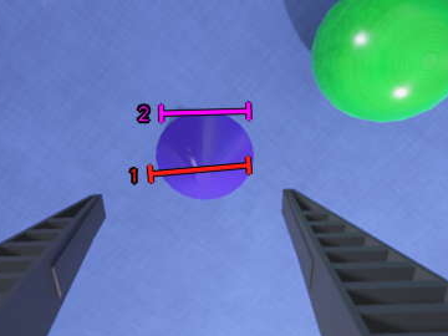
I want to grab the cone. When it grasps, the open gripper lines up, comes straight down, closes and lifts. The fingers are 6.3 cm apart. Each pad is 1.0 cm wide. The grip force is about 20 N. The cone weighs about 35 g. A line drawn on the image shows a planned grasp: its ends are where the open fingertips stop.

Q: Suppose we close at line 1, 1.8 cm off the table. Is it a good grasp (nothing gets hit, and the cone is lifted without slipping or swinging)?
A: No.
